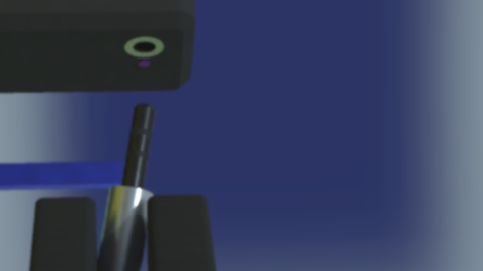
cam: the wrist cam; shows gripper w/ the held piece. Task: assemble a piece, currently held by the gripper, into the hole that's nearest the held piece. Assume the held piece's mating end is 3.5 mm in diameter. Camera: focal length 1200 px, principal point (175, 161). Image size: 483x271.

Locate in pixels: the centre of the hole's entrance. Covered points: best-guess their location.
(144, 47)
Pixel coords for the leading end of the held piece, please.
(145, 105)
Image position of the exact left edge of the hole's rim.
(132, 47)
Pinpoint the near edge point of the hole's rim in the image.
(144, 41)
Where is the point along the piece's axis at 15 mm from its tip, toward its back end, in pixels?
(130, 198)
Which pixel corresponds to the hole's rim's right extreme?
(156, 46)
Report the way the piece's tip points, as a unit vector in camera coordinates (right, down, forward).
[0.15, -0.96, 0.25]
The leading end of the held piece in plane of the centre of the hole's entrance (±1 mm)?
No
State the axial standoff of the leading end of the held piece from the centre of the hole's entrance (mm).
13
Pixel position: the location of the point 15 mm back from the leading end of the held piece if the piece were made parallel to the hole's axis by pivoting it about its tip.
(148, 193)
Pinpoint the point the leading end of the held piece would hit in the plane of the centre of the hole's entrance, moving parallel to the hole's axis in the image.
(143, 34)
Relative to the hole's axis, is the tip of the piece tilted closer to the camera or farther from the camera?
Closer
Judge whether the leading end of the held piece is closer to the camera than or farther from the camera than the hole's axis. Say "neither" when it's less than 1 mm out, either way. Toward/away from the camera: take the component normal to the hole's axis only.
Closer
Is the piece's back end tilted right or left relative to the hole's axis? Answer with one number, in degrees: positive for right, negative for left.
-11
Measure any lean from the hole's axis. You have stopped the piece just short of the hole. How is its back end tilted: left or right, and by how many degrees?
Left, 11°
